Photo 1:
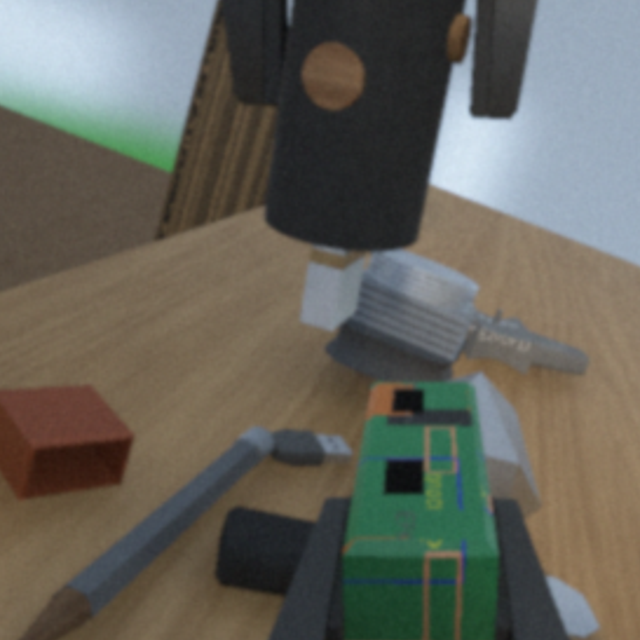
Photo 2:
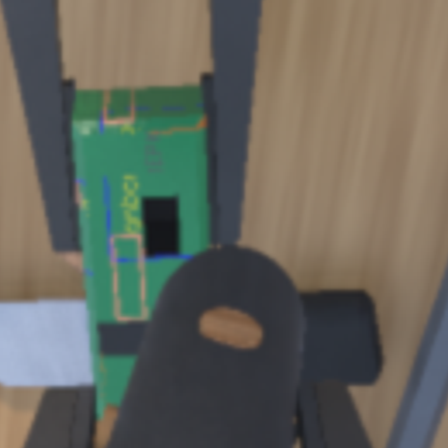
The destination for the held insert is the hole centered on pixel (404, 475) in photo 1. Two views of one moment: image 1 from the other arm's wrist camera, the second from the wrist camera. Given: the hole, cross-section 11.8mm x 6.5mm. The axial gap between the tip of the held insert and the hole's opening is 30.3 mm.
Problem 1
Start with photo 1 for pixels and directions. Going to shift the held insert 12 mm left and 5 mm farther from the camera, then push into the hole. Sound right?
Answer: Not yet. That move goes the wrong way. Tilt the held insert's rear end 10° left, pivoting on its tip. Twist it 14° counterclockwise, as seen from its rear end. Move the held insert 12 mm right and 5 mm farther from the camera. Then push it straight in.
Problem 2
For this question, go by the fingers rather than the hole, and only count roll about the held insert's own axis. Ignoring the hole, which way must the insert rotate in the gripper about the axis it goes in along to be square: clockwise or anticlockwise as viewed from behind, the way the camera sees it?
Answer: anticlockwise
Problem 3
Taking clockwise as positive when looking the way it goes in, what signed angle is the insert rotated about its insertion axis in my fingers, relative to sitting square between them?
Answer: 13°
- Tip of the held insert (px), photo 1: (328, 317)
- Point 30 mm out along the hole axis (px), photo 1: (405, 308)
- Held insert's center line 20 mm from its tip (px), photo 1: (350, 187)
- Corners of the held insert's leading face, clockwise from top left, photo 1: (301, 322), (325, 304), (354, 312), (331, 331)
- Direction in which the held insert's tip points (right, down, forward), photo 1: [-0.20, 0.92, 0.34]
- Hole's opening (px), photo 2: (161, 227)
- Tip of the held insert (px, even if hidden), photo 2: (237, 280)
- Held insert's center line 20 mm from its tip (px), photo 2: (221, 352)
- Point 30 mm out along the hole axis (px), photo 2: (164, 316)
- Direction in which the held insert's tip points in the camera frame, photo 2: [0.14, -0.35, 0.93]
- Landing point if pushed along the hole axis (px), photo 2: (224, 195)
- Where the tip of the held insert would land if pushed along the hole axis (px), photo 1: (333, 492)
